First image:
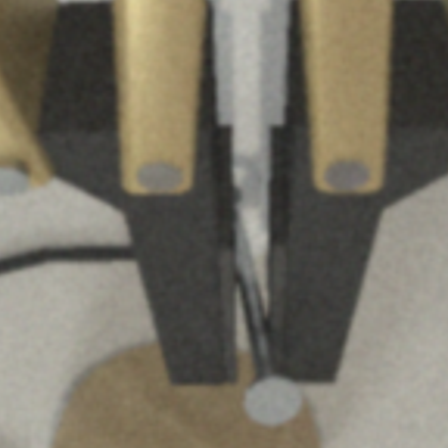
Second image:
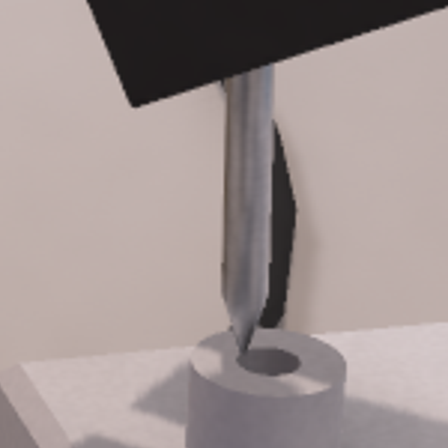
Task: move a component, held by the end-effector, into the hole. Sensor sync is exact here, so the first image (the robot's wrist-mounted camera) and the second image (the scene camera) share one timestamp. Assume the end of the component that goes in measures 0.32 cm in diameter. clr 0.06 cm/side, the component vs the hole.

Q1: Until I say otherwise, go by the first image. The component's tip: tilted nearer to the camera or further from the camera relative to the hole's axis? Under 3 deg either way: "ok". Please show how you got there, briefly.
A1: Tip at [231, 205]
50 mm back along its center line: [265, 365]
If it were straight, that would be at [227, 367]
The difference has a component of 2.4 px nearer to the camera
At about 6.4 px/mm, that's 2.4 / 6.4 = 0.4 mm
Its back end leans asin(0.4 / 50) = 0° that way
Answer: ok

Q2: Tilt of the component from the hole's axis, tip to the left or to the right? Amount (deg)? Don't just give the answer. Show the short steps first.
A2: Tip at [231, 205]
50 mm back along its center line: [265, 365]
If it were straight, that would be at [227, 367]
The difference has a component of 37.6 px to the right
At about 7.74 px/mm, that's 37.6 / 7.74 = 4.9 mm
Its back end leans asin(4.9 / 50) = 6° that way, so its tip points to the left
Answer: 6 deg left

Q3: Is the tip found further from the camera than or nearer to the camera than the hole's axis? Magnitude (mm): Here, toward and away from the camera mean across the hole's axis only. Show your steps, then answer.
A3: The first image: tip at [231, 205], hole at [230, 194]
The second image: tip at [243, 352], hole at [268, 361]
Let g be the gap along the axis, d the offset away from the first image's camera, and s the offset to the right in the first image
s ≈ 0.2 mm
In the first image it looks 1.8 mm out along the axis: 0.41 g + 0.91 d = 1.8
In the second image it looks 0.5 mm out along the axis: 0.9 g + 0.21 d - 0.39 s = 0.5
Solving: g = 0.2 mm, d = 1.9 mm
Answer: 1.9 mm further

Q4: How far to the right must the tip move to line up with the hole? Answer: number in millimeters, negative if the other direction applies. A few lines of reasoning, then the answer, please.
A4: Tip at [231, 205], hole at [230, 194]
Gap along the axis ≈ 0.2 mm
Pushed straight in, it lands at [231, 205]
Its miss has a component of 1.0 px to the right
Scale that way ≈ 5.77 px/mm
Offset = 1.0 / 5.77 = 0.2 mm
Answer: -0.2

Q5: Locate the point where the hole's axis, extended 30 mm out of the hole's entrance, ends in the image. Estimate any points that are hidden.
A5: [228, 279]

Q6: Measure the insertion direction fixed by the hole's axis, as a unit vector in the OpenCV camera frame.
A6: [-0.01, -0.53, 0.85]

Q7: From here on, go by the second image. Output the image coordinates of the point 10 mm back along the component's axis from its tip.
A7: [246, 224]

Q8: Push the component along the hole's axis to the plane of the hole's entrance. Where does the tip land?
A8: [243, 354]

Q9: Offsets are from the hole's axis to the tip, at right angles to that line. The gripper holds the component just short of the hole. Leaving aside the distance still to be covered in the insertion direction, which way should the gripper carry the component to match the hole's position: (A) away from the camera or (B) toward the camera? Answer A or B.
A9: B

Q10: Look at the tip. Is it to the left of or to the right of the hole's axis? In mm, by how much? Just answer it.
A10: 1.8 mm left

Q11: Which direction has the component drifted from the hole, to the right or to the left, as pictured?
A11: It has drifted to the left.

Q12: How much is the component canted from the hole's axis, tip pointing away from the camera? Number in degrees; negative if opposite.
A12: 5
